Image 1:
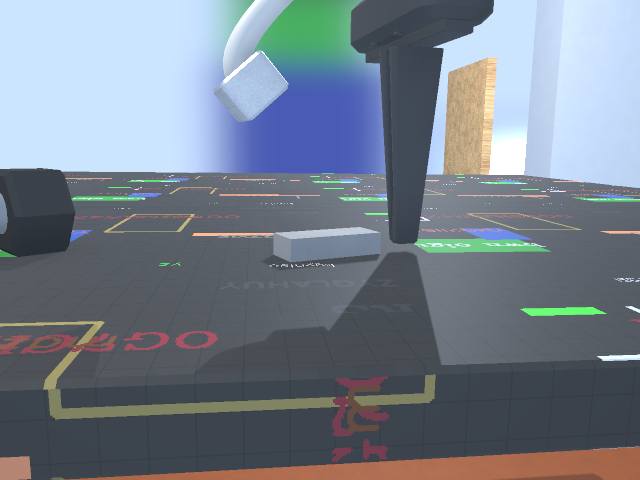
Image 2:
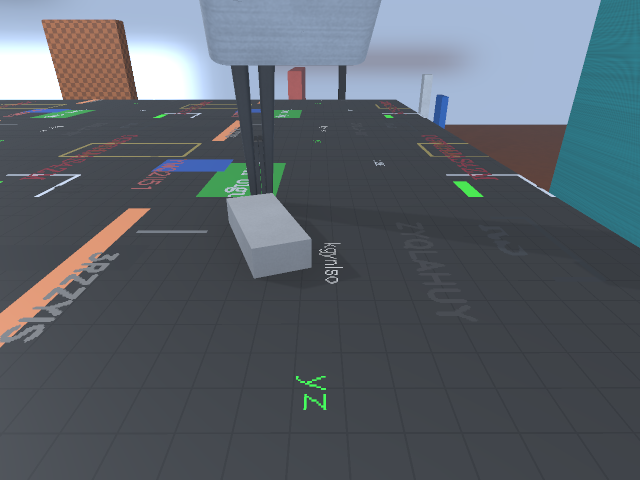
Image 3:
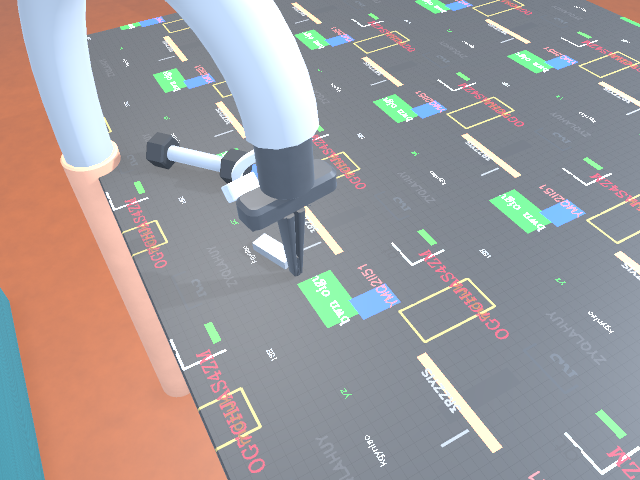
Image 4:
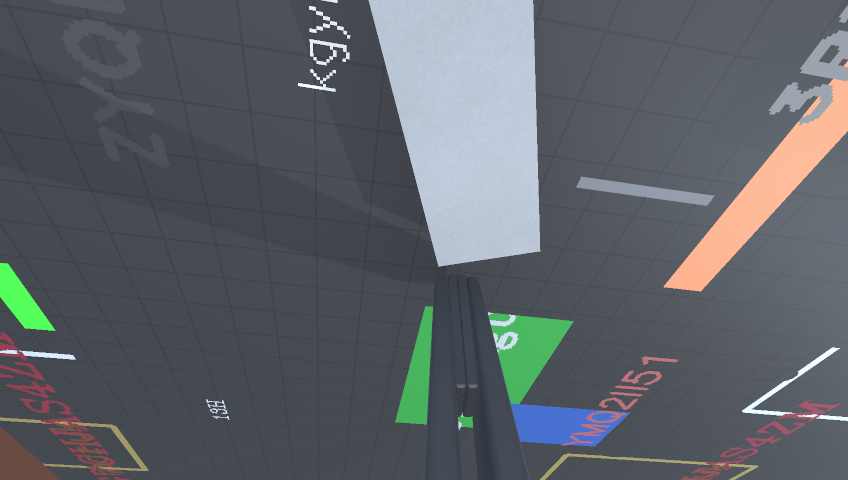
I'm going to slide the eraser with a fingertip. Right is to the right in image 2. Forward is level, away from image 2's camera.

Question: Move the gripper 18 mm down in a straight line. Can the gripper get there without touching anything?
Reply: No.
